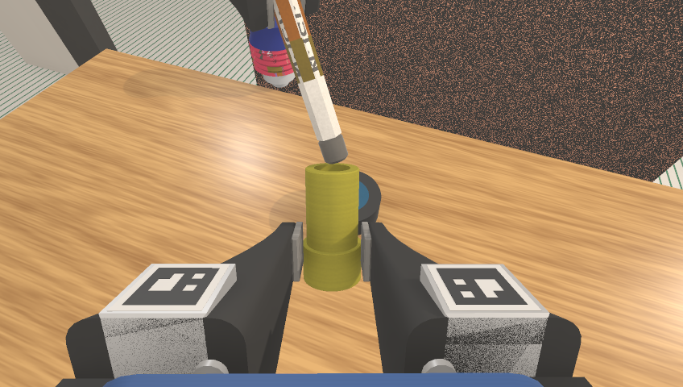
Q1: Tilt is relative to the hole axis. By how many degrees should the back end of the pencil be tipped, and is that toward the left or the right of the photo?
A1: 18°, toward the right.
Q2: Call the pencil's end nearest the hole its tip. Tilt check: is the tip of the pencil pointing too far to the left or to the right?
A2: right
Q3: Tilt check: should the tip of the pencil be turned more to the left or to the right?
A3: left
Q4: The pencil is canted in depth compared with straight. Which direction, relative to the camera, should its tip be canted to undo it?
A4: Toward the camera
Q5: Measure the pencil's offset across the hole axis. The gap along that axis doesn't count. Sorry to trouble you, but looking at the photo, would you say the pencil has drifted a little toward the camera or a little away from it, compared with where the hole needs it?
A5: away
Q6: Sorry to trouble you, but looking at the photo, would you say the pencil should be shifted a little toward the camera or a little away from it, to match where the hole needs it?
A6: toward
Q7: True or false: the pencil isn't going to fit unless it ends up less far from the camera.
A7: True
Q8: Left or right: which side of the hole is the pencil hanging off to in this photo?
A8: right
